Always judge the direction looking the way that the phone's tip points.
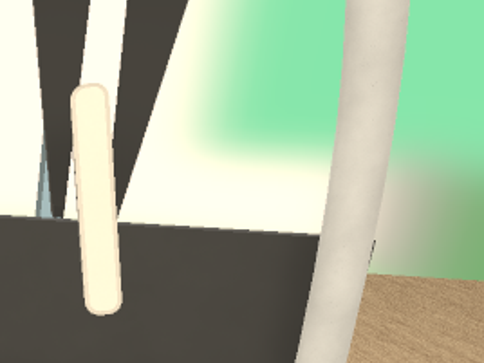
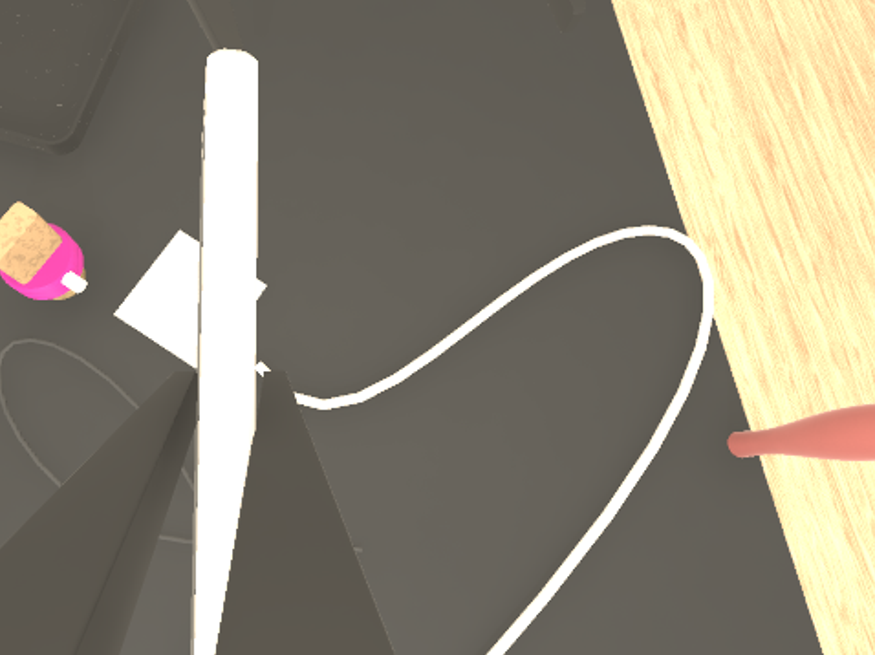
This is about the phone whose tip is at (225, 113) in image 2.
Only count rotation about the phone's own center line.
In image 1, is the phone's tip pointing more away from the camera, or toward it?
Toward

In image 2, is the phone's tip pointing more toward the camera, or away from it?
Away

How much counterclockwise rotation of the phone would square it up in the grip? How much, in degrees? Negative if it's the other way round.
11
